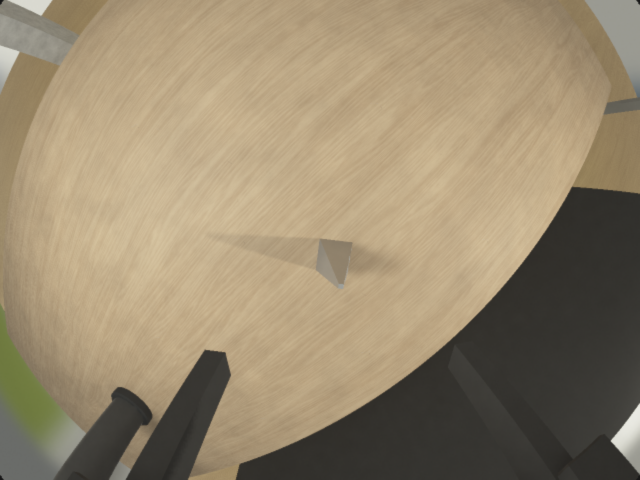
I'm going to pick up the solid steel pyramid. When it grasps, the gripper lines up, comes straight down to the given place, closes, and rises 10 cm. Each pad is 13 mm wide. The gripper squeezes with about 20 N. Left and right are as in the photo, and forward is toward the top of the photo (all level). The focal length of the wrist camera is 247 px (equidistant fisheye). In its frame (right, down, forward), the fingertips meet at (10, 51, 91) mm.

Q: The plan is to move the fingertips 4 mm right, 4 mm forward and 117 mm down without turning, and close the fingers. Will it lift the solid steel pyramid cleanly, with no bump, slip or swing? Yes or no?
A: Yes

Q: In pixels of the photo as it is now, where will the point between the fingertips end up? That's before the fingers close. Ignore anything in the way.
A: (335, 268)
